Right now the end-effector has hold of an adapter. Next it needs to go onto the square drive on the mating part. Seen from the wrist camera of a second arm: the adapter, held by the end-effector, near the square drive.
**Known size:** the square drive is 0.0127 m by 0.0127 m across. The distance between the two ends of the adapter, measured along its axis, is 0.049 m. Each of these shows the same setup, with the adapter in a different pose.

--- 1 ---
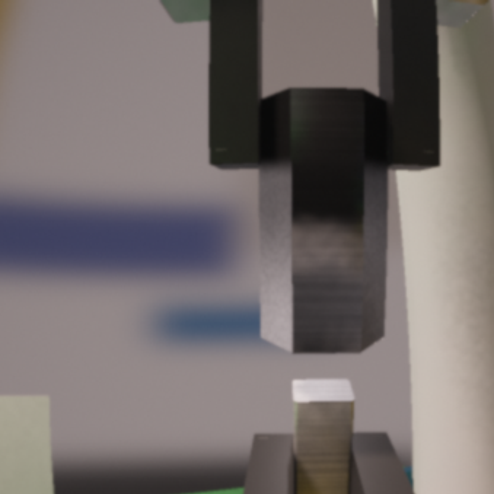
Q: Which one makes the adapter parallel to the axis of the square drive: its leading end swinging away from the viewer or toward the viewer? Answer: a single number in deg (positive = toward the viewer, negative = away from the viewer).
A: 0.0
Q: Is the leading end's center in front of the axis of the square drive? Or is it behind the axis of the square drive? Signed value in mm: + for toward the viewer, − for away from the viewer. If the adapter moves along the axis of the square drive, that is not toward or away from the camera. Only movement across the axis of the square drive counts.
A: 0.0
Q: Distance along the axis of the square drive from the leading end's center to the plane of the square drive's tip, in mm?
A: 11.5 mm

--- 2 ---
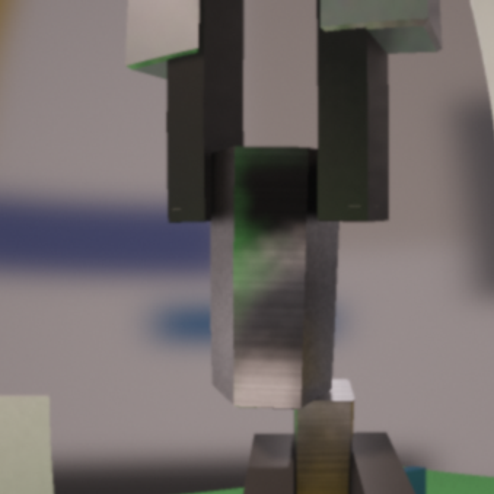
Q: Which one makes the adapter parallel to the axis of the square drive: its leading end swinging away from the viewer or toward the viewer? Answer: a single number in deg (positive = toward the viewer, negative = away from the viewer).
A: -0.1
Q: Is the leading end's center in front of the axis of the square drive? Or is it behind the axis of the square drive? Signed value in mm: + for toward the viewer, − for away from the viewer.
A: 0.4
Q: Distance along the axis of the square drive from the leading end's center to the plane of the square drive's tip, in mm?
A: 0.5 mm

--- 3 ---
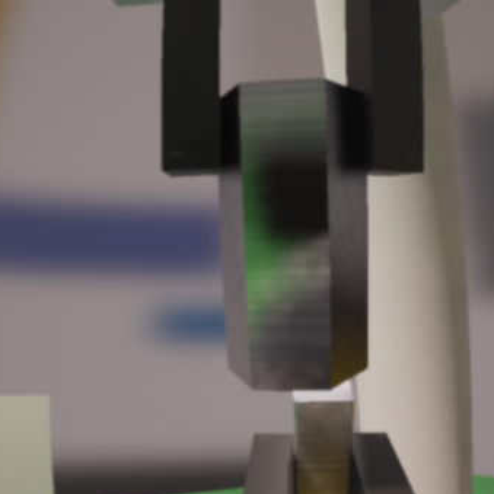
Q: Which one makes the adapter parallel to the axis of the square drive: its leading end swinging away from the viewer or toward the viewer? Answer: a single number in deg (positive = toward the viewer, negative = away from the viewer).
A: -0.7
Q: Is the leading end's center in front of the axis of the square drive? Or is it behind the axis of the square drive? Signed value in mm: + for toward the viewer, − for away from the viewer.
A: 14.6
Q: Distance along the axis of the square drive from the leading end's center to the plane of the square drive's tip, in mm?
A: 9.5 mm

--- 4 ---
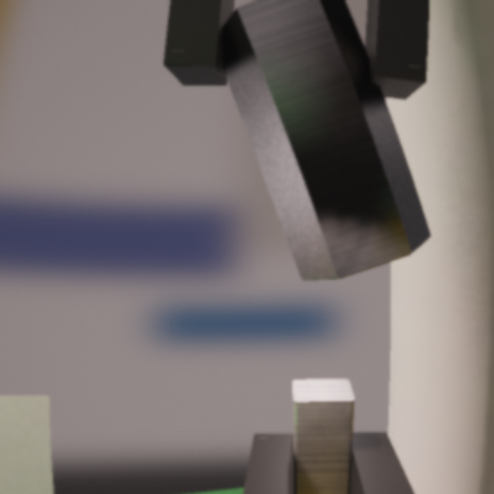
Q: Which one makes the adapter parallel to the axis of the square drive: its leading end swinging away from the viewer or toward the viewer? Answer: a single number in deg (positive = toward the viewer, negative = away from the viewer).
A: 2.2
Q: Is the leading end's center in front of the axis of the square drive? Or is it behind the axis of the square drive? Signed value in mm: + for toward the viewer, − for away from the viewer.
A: 7.9
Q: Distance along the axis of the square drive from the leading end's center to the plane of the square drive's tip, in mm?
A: 29.2 mm

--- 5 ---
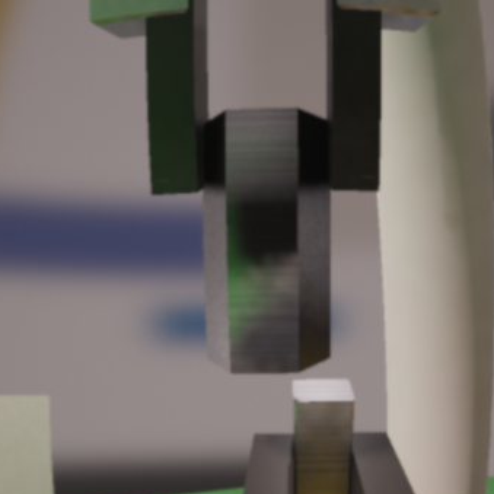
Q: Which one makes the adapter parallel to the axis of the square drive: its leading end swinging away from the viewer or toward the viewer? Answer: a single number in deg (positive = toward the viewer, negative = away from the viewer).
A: -3.7
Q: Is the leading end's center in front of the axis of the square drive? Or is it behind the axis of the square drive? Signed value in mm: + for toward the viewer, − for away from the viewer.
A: 1.3
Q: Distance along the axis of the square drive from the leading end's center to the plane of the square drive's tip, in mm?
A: 7.4 mm
